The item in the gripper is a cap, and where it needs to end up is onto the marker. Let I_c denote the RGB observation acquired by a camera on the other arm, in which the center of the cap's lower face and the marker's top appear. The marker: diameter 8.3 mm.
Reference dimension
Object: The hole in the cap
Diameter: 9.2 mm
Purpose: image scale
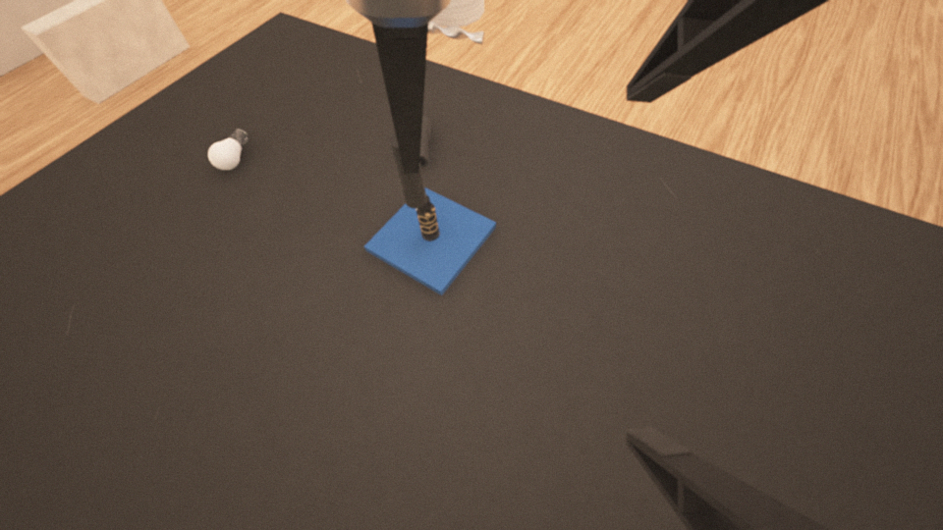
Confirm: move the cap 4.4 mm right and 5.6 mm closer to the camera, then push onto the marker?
No. That move goes the wrong way. Move the cap 4.4 mm right and 5.6 mm farther from the camera. Then push it straight on.
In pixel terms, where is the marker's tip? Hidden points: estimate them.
[422, 192]
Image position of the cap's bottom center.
[416, 200]
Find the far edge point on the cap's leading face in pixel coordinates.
[414, 192]
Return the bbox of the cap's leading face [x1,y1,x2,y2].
[405, 192, 427, 208]
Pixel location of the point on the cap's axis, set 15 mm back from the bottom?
[412, 182]
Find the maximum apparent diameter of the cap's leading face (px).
22
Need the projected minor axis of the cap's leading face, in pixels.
16
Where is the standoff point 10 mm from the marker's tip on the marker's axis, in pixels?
[419, 180]
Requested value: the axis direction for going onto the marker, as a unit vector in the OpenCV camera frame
[0.04, 0.54, 0.84]
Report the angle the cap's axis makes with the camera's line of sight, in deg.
43
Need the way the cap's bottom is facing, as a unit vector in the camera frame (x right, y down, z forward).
[0.05, 0.54, 0.84]
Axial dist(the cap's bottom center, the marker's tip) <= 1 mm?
Yes
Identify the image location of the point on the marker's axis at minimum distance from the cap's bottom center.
[422, 192]
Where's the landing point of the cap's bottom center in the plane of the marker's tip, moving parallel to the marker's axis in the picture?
[416, 200]
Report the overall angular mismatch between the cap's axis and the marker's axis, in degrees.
0
